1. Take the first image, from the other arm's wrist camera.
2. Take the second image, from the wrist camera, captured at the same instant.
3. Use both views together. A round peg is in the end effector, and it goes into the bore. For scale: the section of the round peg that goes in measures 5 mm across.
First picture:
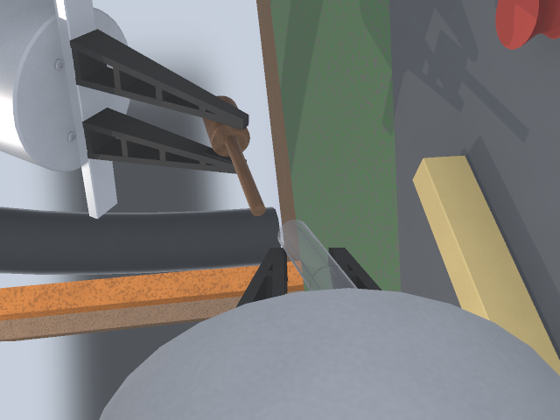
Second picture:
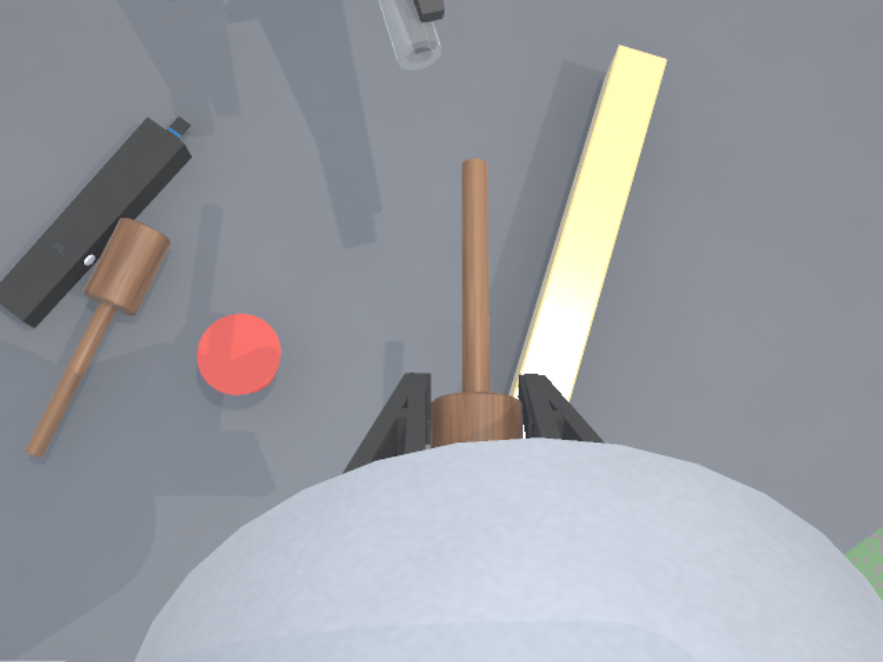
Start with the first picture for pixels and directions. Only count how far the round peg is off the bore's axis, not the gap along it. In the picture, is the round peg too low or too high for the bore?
It's too low in the picture.
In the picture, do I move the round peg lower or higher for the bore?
Move it higher in the picture.
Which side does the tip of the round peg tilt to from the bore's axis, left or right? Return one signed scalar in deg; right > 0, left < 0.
1
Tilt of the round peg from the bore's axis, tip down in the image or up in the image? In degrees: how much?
16° down
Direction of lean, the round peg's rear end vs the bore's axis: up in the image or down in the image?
Up
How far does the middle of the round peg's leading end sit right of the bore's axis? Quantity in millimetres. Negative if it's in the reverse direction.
-4
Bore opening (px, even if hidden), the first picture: [293, 234]
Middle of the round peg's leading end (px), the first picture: [258, 210]
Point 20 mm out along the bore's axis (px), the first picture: [275, 210]
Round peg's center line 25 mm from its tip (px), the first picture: [242, 170]
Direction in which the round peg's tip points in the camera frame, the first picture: [0.26, 0.60, -0.75]
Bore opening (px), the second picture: [419, 55]
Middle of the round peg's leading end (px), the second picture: [474, 164]
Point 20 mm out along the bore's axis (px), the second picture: [446, 139]
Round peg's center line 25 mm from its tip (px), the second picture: [475, 286]
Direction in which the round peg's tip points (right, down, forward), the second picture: [0.01, -0.95, 0.31]
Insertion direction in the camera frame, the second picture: [-0.27, -0.92, 0.28]
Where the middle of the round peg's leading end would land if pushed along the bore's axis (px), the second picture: [434, 41]
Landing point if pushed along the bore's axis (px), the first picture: [281, 245]
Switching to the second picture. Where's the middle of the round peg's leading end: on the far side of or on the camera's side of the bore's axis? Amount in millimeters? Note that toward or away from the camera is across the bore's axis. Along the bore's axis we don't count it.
3 mm to the camera's side
